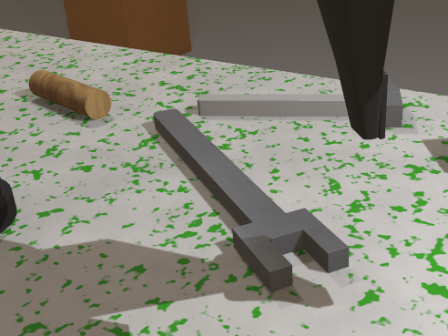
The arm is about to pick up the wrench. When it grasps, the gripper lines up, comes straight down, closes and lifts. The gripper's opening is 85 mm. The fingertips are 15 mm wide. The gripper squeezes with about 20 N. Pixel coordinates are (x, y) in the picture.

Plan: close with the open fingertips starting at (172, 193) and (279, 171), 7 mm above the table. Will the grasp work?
Yes.
